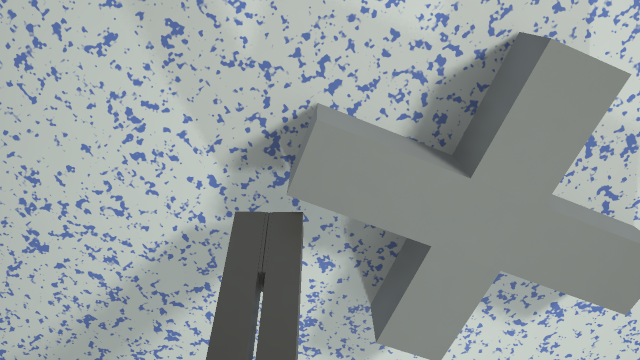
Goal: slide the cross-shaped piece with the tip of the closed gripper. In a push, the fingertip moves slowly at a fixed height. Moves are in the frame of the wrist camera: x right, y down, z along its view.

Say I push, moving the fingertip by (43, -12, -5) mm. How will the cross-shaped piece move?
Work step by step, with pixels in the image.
The push goes from (270, 222) to (403, 186).
In the image, it goes mostly right.
The center of mass is at (475, 211). Projected to the push's height, it's at (478, 214).
The push's line passes above the center of mass.
Pushing right, above the center of mass, turns it clockwise.
Answer: It slides, and turns clockwise by about 20° (seen from above).
